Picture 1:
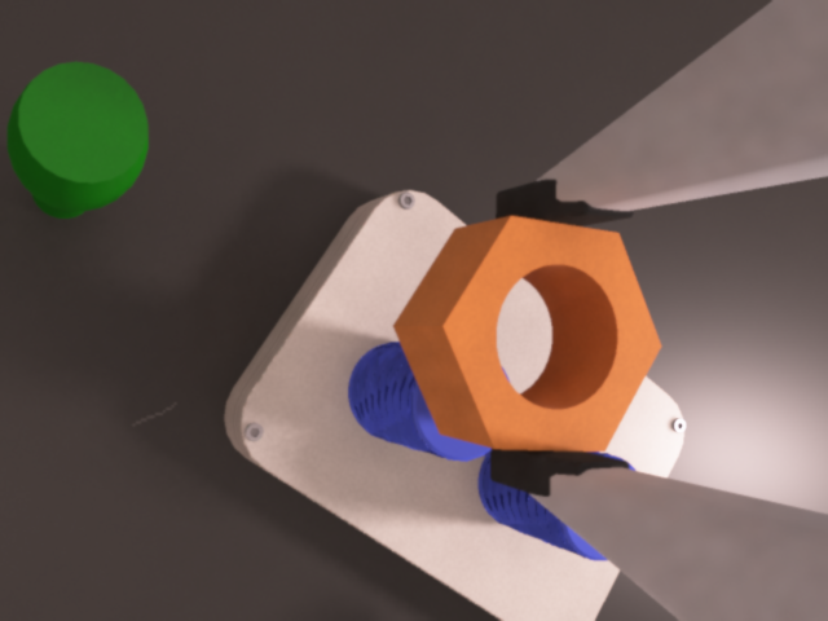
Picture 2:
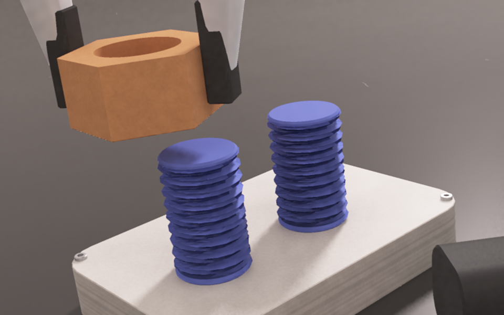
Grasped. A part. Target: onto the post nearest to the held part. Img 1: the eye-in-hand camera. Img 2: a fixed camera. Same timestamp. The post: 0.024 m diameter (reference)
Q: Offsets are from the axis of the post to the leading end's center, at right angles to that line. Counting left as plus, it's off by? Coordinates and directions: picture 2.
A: 12.2 mm
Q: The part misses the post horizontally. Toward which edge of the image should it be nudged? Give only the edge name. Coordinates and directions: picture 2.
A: right
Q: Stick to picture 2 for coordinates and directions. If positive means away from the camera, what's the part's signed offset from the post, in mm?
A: +6.7 mm
